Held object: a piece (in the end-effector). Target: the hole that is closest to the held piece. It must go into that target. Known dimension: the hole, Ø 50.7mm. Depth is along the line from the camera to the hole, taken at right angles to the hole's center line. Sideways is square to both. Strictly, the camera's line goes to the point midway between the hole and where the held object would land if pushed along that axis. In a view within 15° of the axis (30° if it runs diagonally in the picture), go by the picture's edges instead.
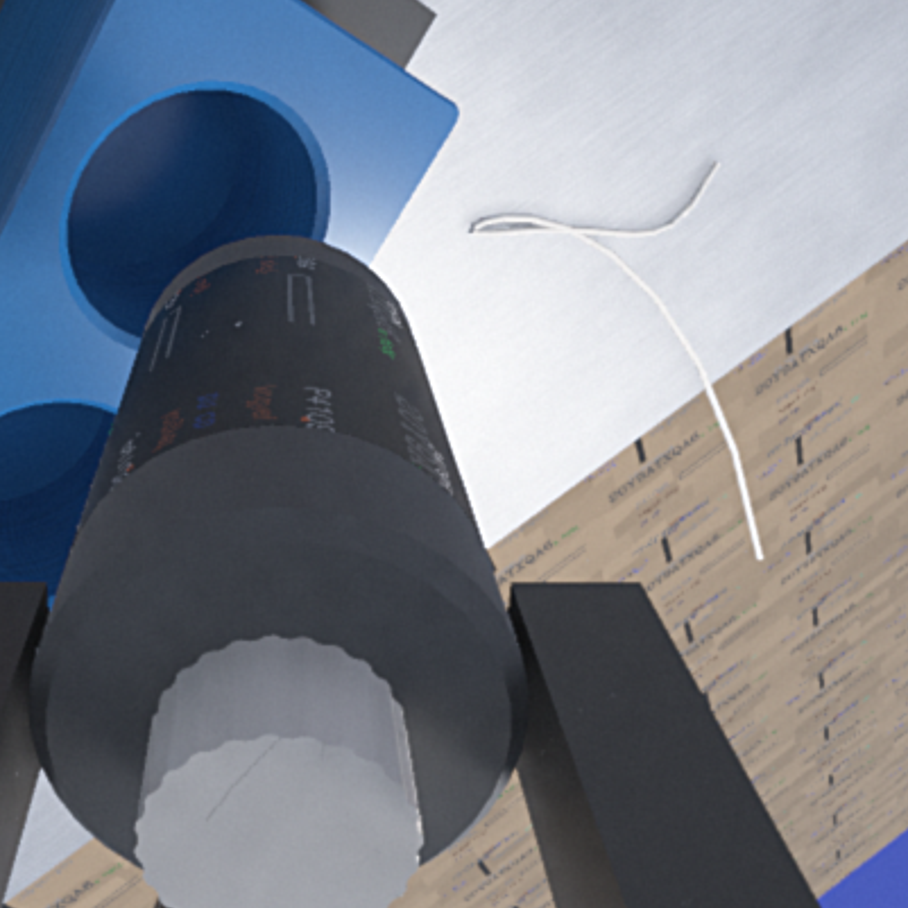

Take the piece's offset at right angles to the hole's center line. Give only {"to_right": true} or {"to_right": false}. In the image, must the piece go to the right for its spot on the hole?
{"to_right": true}
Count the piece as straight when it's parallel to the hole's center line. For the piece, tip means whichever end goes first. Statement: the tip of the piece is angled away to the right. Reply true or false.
true
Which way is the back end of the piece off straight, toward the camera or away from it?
Toward the camera, by 24°.
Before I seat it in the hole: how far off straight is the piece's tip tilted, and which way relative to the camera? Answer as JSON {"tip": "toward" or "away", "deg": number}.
{"tip": "away", "deg": 24}
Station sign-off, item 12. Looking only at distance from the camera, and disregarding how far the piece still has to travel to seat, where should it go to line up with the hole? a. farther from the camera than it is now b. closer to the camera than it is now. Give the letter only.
b
